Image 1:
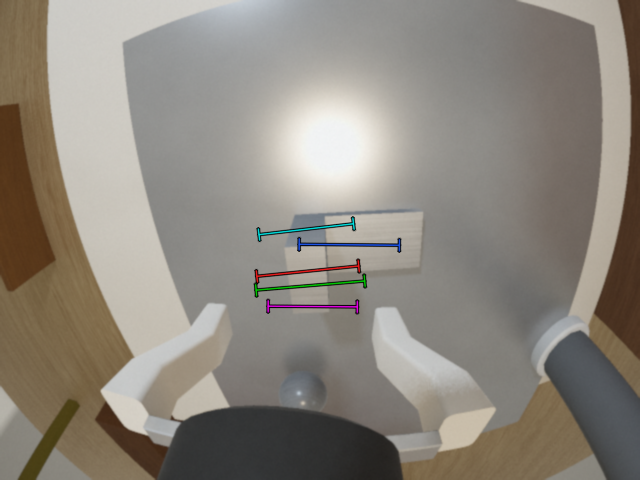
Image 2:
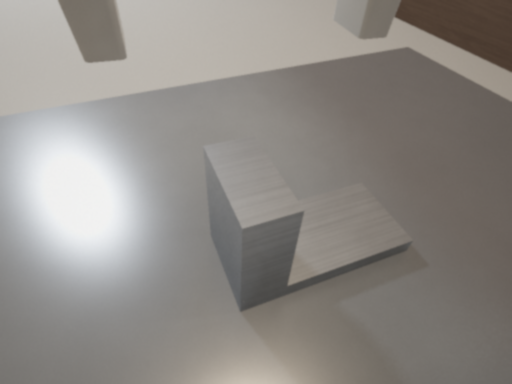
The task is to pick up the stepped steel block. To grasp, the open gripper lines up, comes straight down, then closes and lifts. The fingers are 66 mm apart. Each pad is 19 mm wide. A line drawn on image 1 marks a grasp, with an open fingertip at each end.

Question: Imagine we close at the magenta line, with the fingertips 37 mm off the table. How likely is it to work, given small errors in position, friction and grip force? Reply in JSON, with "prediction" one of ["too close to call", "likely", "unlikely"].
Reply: {"prediction": "unlikely"}
